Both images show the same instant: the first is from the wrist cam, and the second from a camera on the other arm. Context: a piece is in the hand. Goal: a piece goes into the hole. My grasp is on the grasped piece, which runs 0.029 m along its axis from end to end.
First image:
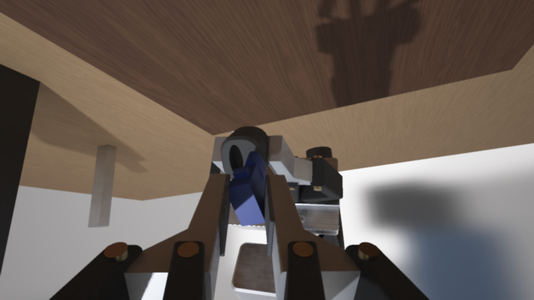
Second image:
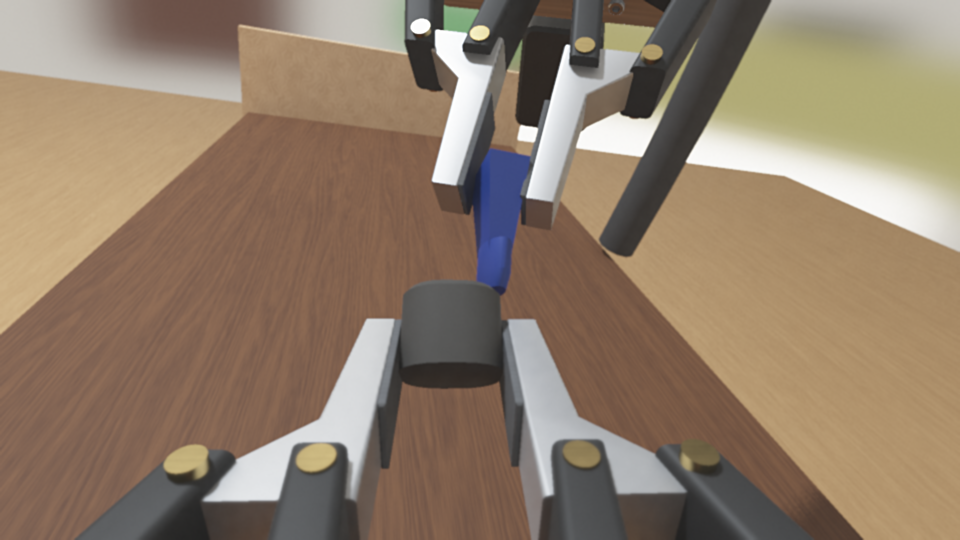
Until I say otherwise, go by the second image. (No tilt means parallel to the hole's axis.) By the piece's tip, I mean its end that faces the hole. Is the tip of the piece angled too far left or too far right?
Too far left

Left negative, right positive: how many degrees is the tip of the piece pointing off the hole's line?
-4°

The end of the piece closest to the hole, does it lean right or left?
It leans left.

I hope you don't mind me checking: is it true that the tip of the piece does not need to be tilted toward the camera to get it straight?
No

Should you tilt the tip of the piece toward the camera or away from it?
toward

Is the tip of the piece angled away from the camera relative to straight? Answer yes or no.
yes

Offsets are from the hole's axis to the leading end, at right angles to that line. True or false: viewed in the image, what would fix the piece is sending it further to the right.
False

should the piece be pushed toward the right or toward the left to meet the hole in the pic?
toward the left

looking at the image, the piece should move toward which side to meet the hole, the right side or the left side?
the left side
